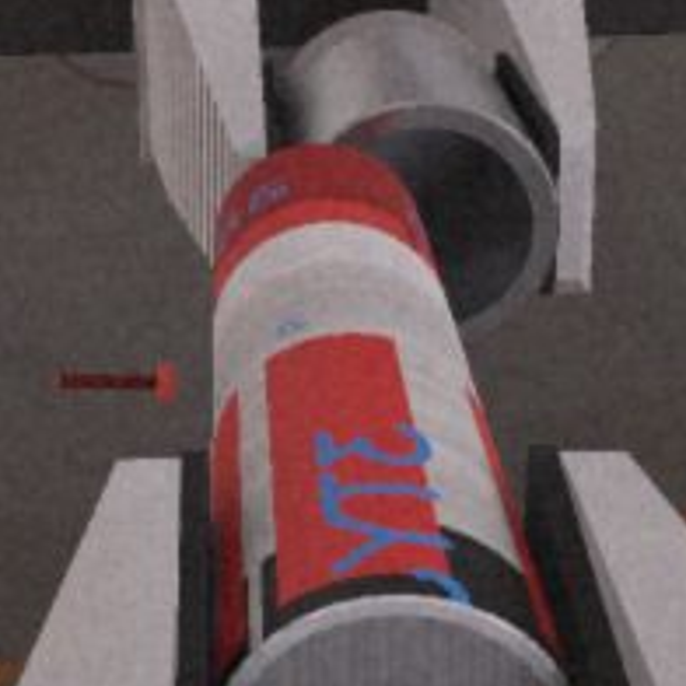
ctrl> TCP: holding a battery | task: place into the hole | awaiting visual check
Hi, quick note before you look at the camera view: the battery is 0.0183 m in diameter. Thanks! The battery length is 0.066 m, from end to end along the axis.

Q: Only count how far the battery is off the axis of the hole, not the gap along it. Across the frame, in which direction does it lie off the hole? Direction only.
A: left
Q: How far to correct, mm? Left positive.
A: -9.3 mm
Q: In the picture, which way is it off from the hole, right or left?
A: left
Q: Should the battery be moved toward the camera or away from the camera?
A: away from the camera
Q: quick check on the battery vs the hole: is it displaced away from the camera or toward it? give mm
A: toward the camera, 2.7 mm
